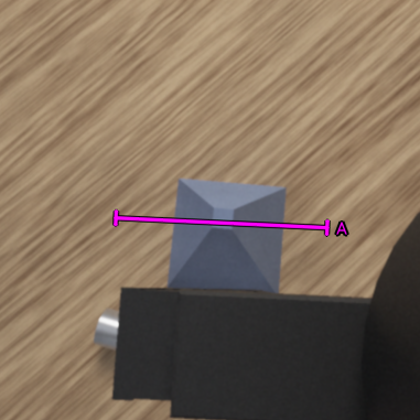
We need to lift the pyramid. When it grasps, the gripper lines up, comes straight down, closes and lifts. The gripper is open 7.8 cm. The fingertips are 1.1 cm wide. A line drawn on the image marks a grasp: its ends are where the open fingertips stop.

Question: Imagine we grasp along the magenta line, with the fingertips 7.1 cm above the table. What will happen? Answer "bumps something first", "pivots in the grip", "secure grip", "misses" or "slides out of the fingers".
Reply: secure grip
